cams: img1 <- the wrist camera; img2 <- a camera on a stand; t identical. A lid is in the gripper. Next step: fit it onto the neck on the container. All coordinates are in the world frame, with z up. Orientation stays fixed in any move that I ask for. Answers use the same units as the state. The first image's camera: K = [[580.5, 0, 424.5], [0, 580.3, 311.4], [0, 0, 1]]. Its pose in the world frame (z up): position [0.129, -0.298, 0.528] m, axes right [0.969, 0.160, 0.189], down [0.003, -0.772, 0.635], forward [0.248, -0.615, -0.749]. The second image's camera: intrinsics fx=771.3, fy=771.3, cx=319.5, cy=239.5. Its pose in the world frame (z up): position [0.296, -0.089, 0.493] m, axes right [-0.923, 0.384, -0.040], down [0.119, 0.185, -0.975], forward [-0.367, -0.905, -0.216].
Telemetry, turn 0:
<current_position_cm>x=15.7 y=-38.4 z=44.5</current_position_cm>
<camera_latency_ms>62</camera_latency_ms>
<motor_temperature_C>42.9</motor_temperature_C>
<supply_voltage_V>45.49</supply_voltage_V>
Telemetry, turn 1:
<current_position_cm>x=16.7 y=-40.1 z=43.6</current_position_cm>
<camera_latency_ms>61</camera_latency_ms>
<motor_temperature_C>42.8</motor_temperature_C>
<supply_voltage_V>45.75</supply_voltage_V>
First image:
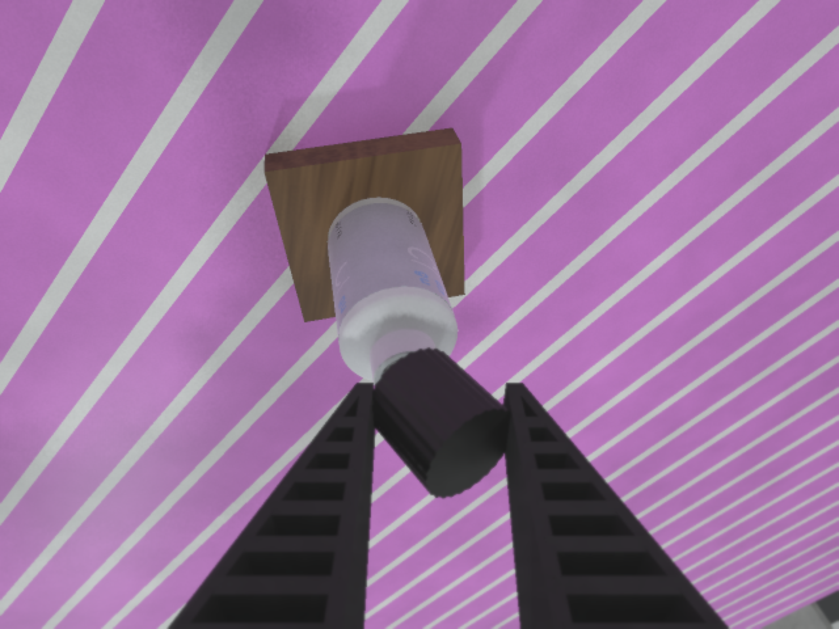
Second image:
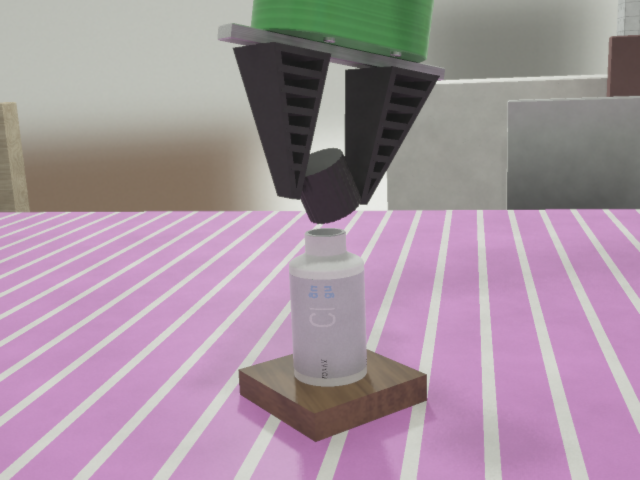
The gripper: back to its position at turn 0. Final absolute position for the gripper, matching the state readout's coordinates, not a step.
x=15.7 y=-38.4 z=44.5
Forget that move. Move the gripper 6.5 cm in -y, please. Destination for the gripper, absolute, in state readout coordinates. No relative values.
x=16.7 y=-46.6 z=43.6
